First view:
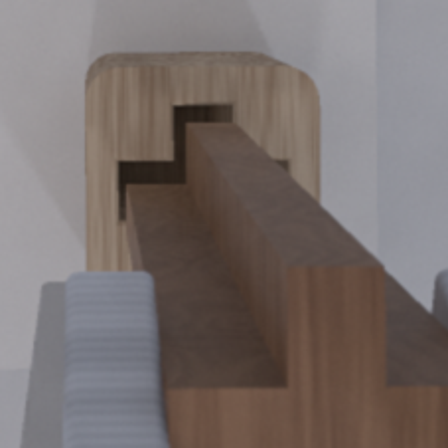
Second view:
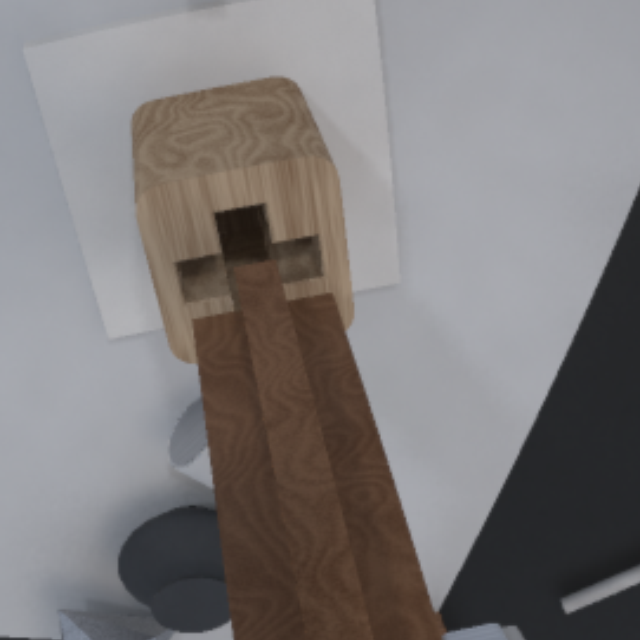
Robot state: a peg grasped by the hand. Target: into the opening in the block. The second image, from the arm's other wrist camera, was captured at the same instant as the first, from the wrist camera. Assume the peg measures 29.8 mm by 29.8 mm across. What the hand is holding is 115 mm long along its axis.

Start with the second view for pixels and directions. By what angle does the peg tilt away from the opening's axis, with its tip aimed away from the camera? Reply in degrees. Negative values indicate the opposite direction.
0

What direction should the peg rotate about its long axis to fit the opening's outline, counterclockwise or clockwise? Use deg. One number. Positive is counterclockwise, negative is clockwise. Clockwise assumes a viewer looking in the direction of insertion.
0
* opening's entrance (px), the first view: (203, 190)
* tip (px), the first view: (211, 208)
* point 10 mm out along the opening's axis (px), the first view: (208, 199)
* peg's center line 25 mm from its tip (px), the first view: (227, 236)
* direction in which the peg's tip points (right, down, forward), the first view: [-0.01, 0.01, 1.00]
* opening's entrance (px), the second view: (251, 270)
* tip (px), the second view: (265, 322)
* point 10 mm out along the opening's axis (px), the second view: (256, 295)
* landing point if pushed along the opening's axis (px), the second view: (253, 270)
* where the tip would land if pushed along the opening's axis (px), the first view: (201, 190)

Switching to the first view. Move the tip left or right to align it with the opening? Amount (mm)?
0 mm
